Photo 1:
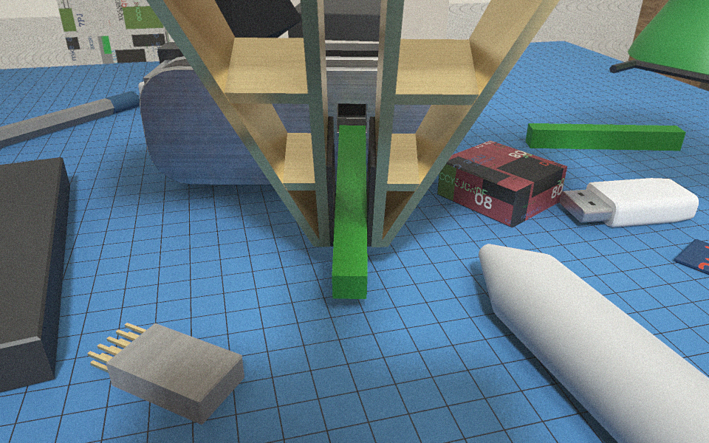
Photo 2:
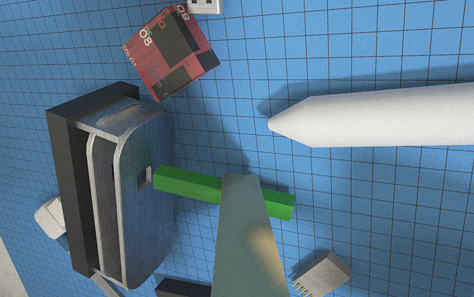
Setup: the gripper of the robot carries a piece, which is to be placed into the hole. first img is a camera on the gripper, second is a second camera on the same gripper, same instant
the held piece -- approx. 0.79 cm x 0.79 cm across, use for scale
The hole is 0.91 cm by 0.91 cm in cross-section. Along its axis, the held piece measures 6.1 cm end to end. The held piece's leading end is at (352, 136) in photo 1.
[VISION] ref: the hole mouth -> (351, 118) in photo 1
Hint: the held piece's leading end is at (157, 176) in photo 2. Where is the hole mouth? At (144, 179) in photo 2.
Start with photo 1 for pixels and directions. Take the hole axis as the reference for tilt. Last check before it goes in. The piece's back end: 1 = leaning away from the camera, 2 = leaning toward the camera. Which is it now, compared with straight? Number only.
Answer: 1
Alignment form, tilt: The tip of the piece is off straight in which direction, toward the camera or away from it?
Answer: The tip is off straight by 14° toward the camera.
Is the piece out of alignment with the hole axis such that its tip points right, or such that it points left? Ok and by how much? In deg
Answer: 1° right
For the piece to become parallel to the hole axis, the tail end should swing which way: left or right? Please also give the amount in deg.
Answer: 1° right
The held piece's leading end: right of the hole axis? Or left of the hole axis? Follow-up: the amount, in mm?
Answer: 0.2 mm right
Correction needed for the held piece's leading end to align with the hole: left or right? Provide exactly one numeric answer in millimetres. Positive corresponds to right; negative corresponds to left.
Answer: -0.2
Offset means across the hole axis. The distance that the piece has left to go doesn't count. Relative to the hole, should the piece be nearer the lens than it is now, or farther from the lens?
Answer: Nearer
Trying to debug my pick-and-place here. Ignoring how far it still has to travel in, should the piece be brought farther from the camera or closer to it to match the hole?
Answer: Closer
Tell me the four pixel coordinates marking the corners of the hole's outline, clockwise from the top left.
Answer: (337, 103), (366, 104), (366, 132), (337, 132)
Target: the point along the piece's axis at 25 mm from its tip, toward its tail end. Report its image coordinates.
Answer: (351, 188)
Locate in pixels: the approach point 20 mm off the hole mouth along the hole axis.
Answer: (351, 141)
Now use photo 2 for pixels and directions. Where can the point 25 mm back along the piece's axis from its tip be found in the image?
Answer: (211, 189)
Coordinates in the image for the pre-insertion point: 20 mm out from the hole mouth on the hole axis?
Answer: (182, 195)
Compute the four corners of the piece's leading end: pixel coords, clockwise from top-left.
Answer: (160, 164), (160, 178), (153, 188), (153, 173)
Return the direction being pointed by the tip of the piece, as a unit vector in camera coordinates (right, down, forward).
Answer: [-0.97, -0.21, 0.14]
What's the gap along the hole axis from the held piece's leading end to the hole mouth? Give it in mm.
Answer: 3.3 mm
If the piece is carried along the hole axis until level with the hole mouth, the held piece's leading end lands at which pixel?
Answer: (150, 173)
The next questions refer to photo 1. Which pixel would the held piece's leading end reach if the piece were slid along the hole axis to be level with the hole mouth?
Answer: (352, 132)
